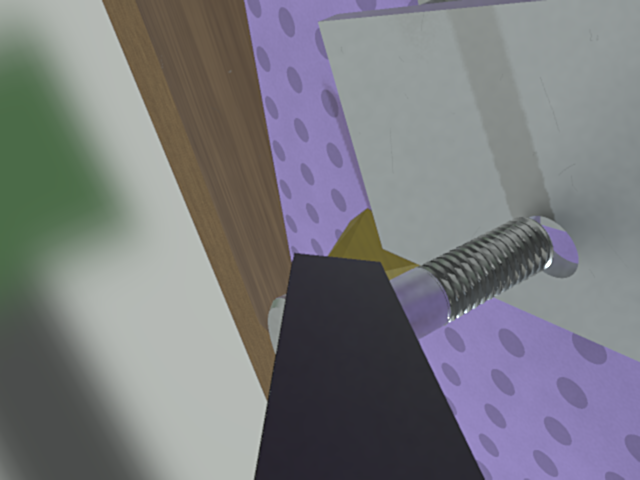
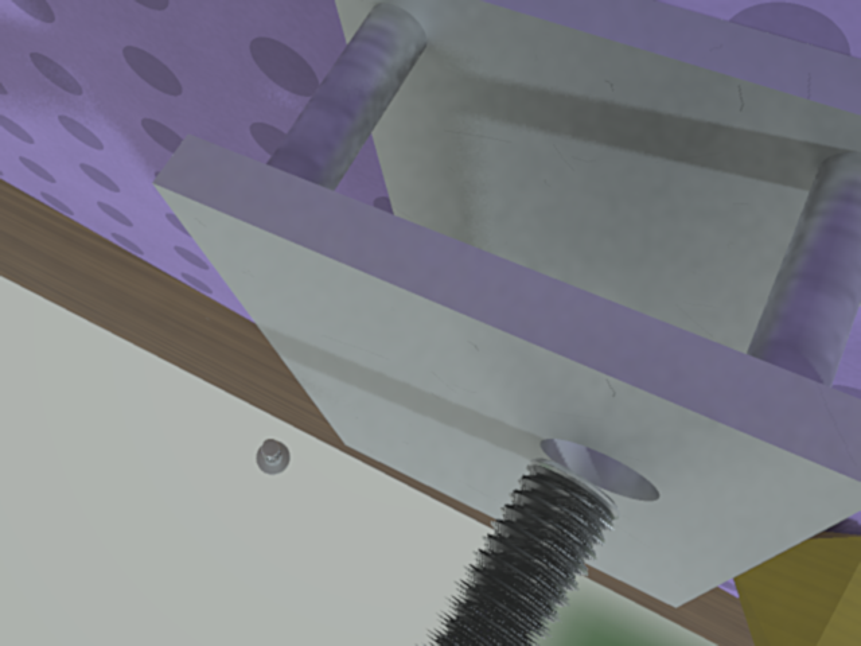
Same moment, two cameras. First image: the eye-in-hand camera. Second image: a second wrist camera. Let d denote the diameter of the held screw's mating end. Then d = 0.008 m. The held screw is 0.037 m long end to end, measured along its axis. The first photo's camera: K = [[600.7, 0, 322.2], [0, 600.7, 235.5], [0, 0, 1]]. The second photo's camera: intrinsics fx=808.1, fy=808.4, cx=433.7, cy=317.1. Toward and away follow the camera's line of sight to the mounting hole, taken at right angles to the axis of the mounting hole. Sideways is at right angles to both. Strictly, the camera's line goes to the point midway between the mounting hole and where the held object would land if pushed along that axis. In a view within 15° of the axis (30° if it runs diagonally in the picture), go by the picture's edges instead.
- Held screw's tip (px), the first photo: (531, 242)
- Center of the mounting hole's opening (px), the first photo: (548, 247)
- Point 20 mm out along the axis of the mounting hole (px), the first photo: (437, 323)
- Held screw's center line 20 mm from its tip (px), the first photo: (416, 303)
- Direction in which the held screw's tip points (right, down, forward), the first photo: [0.84, -0.36, 0.42]
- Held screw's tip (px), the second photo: (575, 485)
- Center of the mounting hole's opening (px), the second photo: (598, 470)
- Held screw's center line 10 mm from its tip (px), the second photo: (506, 602)
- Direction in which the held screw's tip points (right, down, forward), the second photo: [0.55, -0.78, 0.30]
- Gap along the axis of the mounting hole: 1.5 mm
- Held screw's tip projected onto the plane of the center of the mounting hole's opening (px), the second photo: (583, 468)
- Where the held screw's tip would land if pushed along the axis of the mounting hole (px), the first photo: (538, 237)
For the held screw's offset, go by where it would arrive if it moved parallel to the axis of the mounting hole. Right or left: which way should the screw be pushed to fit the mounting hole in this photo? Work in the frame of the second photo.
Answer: It should be pushed to the right.
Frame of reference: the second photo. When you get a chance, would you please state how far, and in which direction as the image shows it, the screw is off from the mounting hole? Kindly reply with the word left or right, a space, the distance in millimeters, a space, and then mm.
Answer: left 1.0 mm
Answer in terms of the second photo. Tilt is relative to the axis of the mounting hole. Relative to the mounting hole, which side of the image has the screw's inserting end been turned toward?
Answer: Right
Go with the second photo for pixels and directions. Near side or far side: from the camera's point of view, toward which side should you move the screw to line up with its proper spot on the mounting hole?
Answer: Near side
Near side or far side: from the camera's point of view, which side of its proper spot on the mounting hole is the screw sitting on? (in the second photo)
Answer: Far side
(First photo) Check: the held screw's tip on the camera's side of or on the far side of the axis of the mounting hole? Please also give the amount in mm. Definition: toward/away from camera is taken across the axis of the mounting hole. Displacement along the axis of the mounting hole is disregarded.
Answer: Far side, 0.3 mm
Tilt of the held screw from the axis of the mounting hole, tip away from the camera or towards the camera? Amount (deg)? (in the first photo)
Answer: Away, 4.4 degrees
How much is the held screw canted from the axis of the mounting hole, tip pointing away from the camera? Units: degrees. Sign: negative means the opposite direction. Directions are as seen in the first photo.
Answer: 4.4
